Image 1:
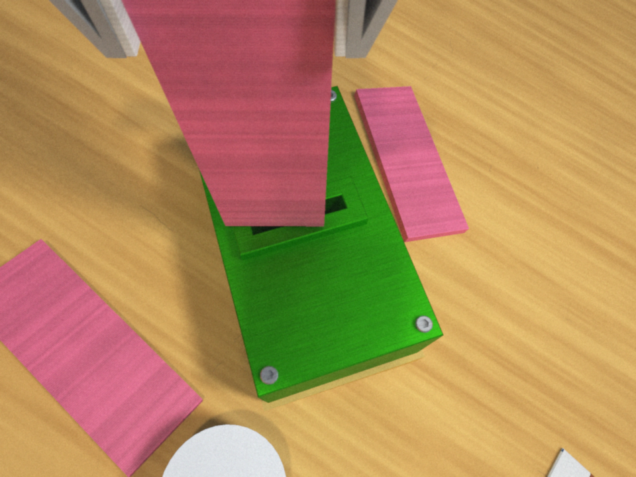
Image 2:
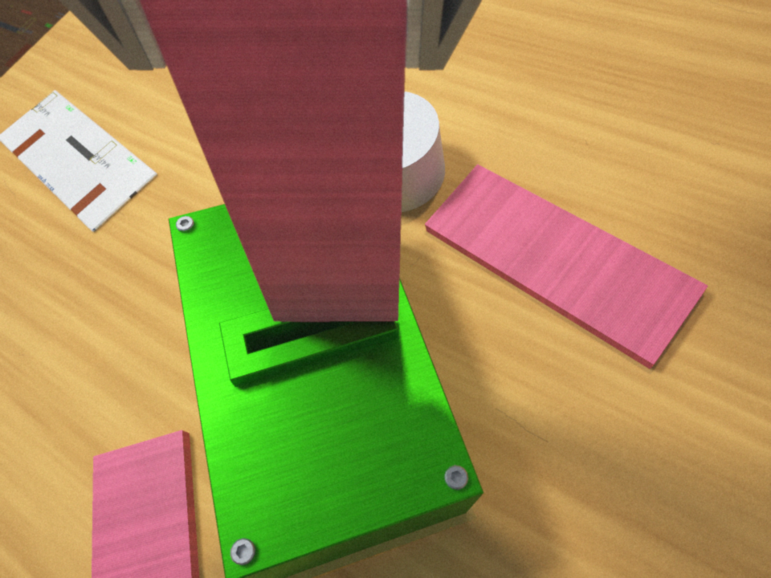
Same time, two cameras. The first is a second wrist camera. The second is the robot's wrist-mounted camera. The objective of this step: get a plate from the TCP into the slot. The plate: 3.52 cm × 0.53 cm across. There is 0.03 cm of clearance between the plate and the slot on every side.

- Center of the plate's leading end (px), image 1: [275, 219]
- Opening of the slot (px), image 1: [298, 213]
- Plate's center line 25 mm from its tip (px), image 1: [268, 186]
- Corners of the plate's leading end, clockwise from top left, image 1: [226, 212], [323, 212], [323, 226], [225, 225]
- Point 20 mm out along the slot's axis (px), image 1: [296, 187]
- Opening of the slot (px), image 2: [307, 325]
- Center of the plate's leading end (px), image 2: [336, 313]
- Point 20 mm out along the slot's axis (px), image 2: [296, 292]
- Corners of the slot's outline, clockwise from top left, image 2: [244, 334], [364, 299], [370, 316], [248, 353]
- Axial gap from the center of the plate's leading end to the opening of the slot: 1.7 mm
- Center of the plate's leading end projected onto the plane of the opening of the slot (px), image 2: [337, 315]
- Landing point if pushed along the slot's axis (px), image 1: [275, 221]
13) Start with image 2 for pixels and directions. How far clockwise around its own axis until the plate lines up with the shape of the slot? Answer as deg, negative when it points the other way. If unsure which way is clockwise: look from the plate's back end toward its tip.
-18
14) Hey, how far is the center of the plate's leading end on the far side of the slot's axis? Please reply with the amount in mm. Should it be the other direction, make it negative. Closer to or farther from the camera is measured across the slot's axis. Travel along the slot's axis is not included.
0.5
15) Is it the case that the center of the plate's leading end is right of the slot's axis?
Yes
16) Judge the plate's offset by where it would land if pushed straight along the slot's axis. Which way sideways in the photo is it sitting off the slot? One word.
right
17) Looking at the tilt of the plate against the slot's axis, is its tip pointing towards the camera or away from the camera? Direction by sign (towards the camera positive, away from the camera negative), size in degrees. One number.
1
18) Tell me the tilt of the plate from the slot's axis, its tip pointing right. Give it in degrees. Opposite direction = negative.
-1
